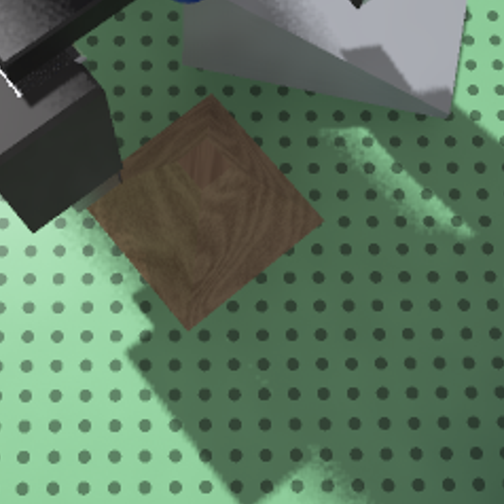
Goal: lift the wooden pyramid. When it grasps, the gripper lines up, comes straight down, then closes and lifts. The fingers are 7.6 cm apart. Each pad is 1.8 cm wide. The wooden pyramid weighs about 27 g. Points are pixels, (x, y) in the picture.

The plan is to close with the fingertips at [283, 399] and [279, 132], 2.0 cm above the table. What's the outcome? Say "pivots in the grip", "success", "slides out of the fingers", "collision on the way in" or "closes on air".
slides out of the fingers
